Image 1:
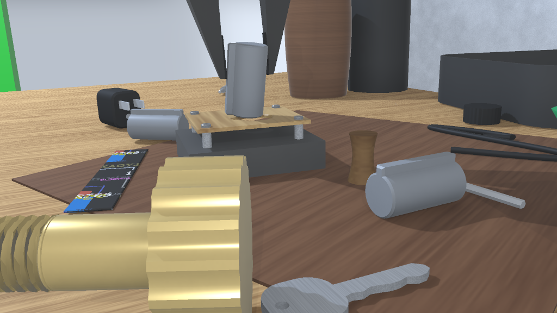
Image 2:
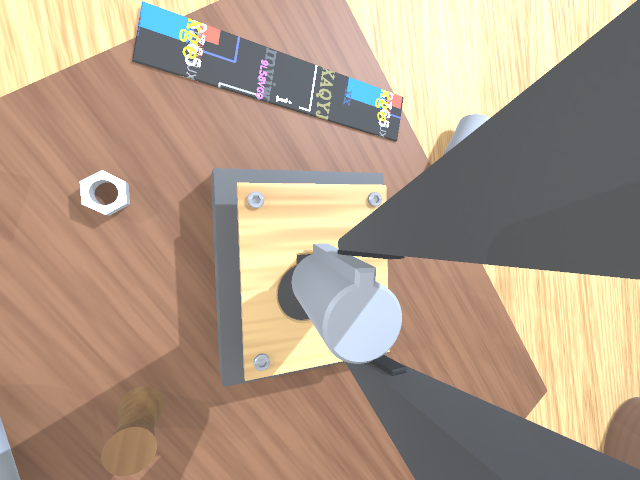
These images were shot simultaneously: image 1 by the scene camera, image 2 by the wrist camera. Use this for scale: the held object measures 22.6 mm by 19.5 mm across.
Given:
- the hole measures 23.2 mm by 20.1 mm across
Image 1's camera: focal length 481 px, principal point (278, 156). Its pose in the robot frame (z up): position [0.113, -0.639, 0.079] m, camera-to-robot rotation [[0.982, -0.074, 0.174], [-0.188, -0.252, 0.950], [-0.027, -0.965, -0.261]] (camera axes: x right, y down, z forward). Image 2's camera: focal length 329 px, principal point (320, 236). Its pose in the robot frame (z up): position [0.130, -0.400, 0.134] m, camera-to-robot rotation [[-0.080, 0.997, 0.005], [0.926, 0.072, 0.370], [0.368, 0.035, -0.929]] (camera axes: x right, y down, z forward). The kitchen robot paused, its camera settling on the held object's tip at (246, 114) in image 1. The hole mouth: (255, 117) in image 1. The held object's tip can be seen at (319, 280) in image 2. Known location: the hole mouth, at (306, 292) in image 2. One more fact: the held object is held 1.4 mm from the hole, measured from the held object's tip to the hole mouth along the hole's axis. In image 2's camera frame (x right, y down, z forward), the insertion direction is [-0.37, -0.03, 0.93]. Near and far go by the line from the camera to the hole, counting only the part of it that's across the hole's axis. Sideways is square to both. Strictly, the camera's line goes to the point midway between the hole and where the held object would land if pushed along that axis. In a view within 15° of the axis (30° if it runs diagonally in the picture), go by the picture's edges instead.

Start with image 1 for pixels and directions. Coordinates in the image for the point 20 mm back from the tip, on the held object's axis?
(248, 81)
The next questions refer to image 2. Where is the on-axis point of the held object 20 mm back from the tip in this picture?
(336, 297)
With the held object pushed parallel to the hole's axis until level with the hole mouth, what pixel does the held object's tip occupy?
(317, 279)
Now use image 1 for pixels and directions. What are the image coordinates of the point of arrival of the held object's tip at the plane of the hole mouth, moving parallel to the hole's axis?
(246, 116)
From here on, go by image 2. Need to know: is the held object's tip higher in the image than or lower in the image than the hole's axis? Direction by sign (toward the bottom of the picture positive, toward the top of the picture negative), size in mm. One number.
-5.7
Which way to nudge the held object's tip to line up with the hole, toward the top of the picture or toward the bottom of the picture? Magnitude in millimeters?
5.7 mm down
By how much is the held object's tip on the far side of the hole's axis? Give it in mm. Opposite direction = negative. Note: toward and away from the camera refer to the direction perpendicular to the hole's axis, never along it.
+1.5
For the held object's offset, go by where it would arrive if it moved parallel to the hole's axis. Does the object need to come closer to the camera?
Yes.
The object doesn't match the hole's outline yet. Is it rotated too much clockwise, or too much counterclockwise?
It's rotated too much clockwise.
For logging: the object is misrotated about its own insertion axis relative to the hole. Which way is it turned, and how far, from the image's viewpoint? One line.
clockwise 2 degrees
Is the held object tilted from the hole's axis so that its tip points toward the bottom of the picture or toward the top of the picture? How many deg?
7° up
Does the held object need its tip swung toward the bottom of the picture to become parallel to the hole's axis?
yes
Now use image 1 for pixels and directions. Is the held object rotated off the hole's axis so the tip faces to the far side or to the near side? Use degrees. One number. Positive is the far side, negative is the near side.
+5
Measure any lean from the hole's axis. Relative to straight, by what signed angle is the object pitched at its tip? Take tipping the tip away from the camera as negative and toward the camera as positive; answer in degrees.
-5°
